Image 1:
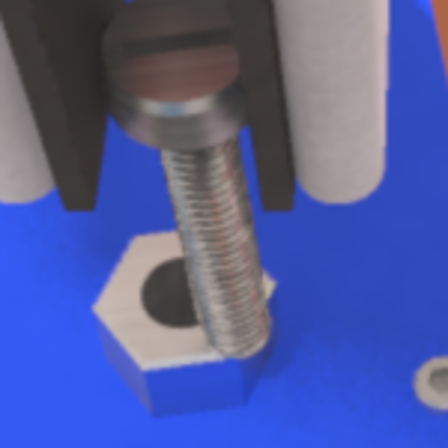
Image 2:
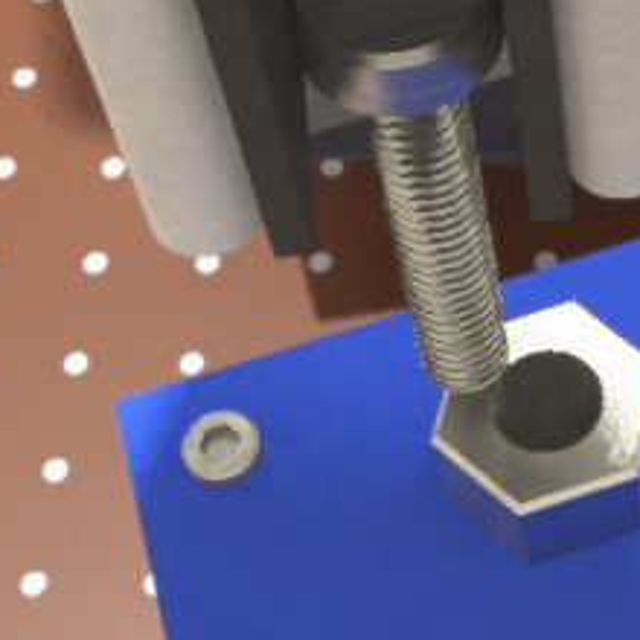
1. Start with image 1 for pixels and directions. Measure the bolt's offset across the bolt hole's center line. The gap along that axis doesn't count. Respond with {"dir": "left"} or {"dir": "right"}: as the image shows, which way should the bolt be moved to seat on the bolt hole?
{"dir": "left"}
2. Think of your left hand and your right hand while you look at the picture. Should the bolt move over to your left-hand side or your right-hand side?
It should move over to the left-hand side.
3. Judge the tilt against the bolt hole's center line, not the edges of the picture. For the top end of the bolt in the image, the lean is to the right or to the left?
left
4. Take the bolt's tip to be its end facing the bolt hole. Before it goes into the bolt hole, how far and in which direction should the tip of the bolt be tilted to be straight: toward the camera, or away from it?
2° toward the camera
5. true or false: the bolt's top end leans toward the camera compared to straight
true
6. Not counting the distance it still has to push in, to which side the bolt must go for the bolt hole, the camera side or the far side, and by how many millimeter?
To the far side, 4 mm.
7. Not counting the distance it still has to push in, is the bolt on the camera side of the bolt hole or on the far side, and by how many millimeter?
On the camera side, 4 mm.
